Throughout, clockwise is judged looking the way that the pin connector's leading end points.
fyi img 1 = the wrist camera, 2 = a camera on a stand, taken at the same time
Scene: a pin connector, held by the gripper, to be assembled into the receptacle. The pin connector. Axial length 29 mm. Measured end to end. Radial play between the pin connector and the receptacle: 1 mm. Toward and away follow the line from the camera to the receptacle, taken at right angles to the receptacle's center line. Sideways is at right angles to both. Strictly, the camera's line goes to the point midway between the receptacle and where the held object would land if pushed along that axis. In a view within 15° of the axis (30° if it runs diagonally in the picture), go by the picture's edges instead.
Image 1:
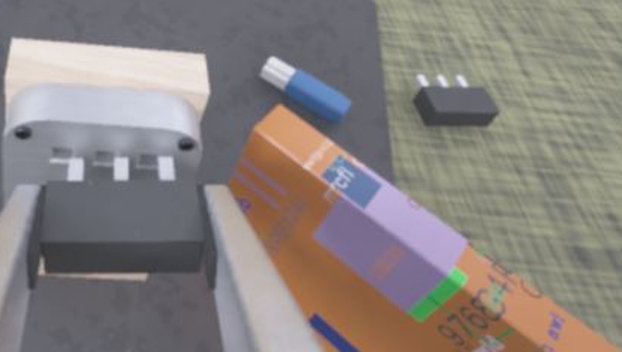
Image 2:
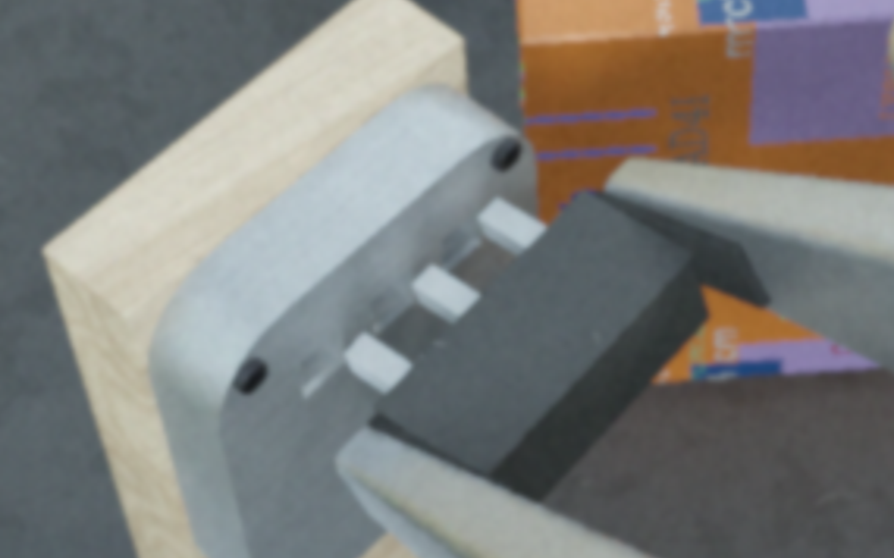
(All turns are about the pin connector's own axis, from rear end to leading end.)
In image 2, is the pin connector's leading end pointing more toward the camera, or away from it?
away
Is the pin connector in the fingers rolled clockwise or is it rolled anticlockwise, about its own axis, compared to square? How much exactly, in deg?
0°
